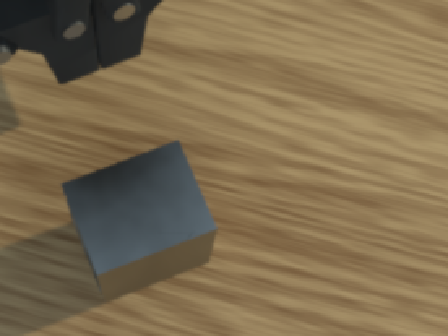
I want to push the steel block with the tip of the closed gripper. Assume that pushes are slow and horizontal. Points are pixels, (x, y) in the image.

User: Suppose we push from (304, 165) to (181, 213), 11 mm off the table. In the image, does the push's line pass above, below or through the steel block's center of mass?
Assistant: Through it

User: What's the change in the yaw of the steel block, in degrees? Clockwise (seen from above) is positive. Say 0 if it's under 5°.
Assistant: 0
